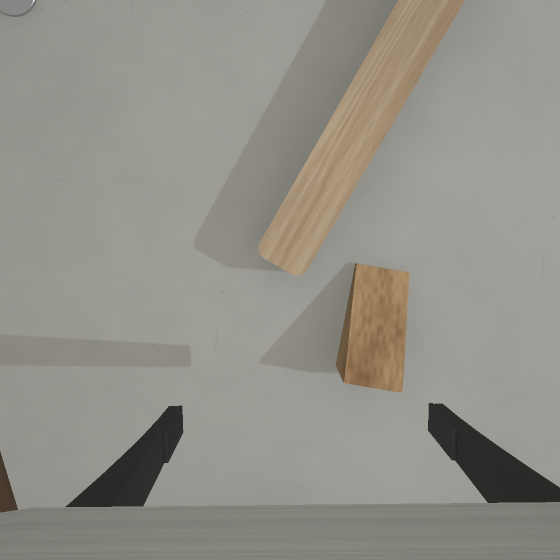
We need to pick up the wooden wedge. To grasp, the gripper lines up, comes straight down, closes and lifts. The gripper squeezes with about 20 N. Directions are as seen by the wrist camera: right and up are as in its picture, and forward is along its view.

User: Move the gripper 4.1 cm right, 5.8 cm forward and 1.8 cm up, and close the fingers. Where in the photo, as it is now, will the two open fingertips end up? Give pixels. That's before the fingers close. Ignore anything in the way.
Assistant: [286, 346] and [462, 345]

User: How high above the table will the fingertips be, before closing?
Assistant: 0.8 cm

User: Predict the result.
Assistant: It's held firmly, and lifts cleanly.

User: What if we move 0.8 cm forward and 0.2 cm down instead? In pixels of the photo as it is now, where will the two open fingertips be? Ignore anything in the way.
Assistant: [187, 417] and [420, 415]

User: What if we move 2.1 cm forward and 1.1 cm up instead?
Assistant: [196, 377] and [410, 375]
